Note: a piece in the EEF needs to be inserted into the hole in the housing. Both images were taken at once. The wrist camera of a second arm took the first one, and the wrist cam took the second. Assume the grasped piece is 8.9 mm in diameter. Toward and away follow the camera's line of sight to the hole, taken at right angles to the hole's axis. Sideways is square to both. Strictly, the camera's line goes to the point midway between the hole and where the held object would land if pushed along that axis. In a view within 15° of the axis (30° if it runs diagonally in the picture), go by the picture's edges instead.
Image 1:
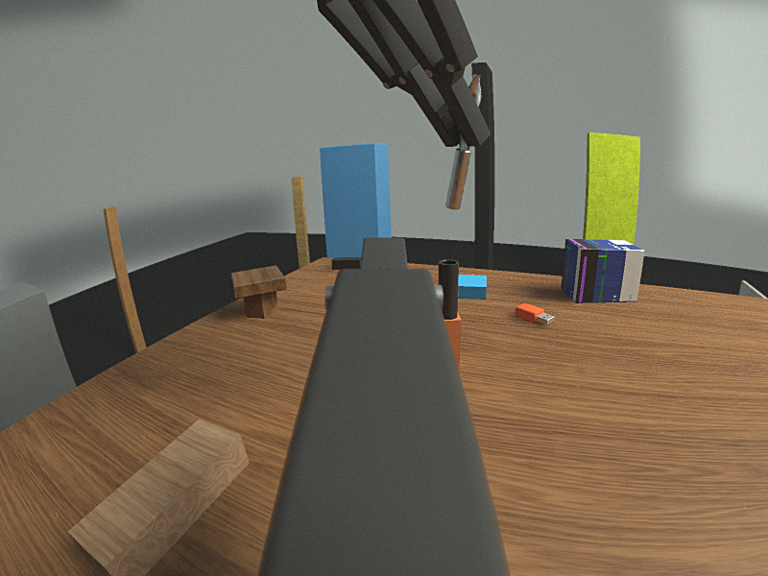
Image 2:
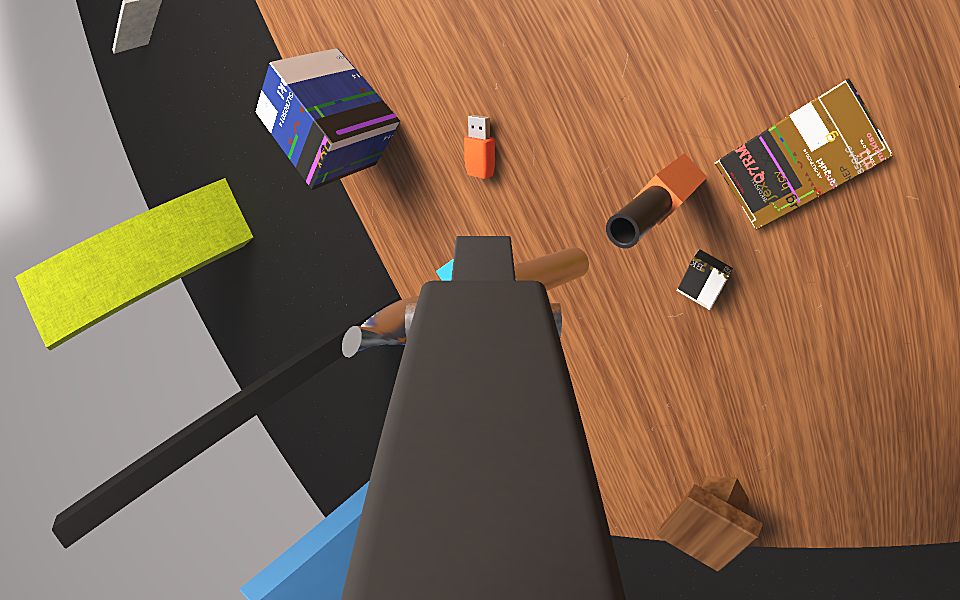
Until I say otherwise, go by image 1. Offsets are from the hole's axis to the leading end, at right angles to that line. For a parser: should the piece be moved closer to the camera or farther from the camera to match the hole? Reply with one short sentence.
It should be moved farther from the camera.
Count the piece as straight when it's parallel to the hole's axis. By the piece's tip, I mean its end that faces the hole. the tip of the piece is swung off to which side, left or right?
left
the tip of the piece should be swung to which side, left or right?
right
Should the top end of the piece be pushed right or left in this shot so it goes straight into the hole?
Left.
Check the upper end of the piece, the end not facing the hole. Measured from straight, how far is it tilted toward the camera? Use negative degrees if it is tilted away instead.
7°
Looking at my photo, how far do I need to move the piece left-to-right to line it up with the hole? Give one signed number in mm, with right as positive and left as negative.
-2.2 mm
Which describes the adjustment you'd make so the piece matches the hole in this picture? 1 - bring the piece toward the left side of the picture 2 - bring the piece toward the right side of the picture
1
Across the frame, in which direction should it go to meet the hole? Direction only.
left
